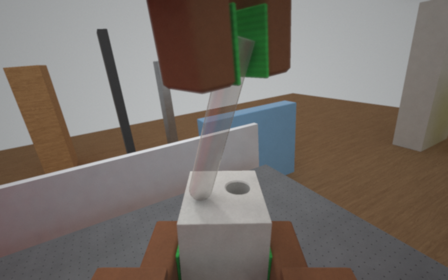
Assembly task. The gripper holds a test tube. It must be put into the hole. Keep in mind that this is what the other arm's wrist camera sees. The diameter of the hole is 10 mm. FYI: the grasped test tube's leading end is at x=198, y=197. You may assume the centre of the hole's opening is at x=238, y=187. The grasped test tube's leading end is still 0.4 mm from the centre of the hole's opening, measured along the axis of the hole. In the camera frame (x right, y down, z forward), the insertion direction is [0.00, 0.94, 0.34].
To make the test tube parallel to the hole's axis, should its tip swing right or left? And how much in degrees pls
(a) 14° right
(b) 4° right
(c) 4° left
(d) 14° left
a
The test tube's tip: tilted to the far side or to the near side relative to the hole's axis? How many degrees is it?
far side, 8°
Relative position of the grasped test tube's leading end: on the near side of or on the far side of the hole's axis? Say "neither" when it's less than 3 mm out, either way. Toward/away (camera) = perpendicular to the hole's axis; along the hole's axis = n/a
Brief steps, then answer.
Tip at x=198, y=197, hole at x=238, y=187
Gap along the axis ≈ 0.4 mm
Pushed straight in, it lands at x=198, y=198
Its miss has a component of 10.5 px to the near side
Scale that way ≈ 1.41 px/mm
Offset = 10.5 / 1.41 = 7.4 mm
Answer: near side
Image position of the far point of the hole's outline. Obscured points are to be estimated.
x=237, y=180
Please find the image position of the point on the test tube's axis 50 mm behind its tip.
x=233, y=62
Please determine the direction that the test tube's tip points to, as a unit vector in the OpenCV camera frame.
[-0.24, 0.87, 0.44]
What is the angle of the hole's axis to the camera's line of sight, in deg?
59°
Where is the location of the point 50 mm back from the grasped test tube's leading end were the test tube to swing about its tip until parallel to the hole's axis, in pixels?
x=192, y=55
